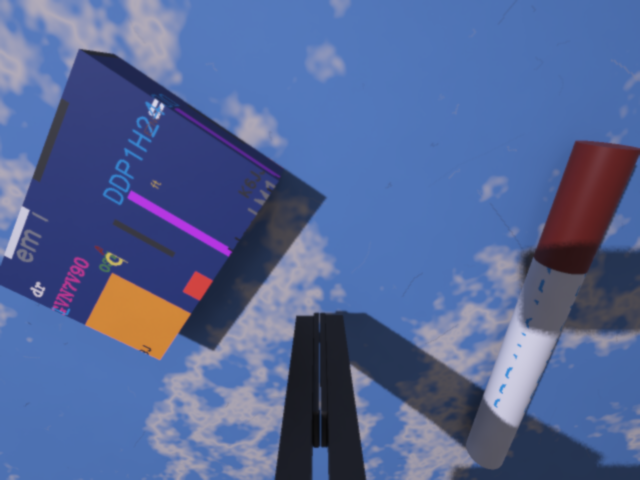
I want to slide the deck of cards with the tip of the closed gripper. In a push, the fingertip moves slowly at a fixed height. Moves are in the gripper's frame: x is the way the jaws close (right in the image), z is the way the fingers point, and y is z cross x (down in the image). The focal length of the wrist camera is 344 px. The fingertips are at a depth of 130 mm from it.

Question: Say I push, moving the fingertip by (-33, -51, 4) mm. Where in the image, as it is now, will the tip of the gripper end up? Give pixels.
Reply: (214, 198)

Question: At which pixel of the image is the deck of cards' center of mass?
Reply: (140, 225)

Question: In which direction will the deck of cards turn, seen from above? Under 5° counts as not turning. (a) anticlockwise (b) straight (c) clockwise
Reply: a

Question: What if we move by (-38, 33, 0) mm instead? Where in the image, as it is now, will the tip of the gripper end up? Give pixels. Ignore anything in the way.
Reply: (229, 387)
